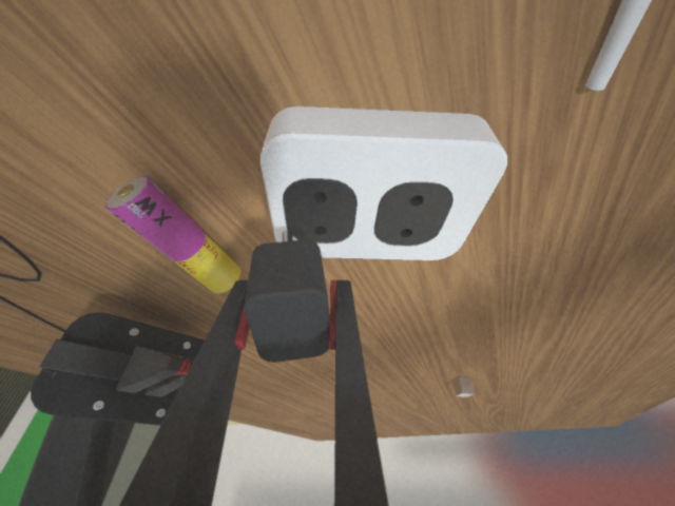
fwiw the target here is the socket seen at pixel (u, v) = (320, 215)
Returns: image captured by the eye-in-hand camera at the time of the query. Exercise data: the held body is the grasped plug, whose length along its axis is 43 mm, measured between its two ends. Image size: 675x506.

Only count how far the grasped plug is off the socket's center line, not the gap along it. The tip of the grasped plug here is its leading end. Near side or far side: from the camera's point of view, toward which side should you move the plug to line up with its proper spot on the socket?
Near side
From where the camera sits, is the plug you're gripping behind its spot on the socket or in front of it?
Behind
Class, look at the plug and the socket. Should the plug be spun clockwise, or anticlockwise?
clockwise
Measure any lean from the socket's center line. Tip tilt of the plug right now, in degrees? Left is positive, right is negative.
+6°
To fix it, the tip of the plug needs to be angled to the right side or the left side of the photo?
It needs to be angled to the right side.
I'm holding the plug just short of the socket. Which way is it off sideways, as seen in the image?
Left.
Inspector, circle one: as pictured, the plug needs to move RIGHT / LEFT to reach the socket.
Right
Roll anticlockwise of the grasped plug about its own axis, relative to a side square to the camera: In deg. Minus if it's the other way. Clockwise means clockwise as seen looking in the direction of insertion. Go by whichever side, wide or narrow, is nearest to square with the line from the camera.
+6
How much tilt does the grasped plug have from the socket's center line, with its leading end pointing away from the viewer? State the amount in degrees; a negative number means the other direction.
+15
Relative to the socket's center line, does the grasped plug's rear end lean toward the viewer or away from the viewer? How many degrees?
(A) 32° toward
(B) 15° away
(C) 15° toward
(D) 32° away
C
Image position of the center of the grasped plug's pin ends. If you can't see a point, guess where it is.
(290, 251)
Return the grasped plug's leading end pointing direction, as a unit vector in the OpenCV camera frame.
[-0.14, -0.60, 0.79]
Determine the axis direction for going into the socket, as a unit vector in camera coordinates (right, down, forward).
[0.00, -0.78, 0.63]
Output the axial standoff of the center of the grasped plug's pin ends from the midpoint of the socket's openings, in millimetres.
8.2
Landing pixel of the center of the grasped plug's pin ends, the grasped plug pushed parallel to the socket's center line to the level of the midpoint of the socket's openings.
(292, 237)
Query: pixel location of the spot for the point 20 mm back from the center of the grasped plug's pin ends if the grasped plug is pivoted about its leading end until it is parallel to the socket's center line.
(284, 290)
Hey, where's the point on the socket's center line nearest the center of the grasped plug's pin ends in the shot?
(319, 229)
